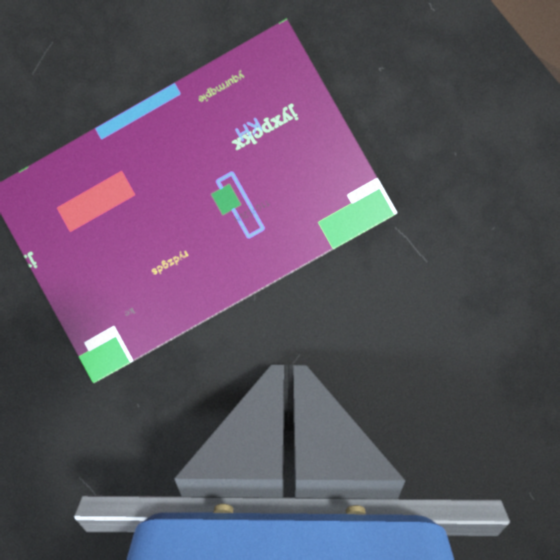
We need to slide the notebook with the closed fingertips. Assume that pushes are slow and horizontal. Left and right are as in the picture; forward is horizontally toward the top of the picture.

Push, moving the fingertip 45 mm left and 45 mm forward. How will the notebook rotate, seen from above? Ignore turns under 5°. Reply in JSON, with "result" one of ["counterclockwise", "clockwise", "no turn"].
{"result": "clockwise"}

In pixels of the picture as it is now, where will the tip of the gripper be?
(170, 257)

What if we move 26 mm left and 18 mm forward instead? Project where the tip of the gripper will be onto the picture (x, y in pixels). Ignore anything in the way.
(221, 326)
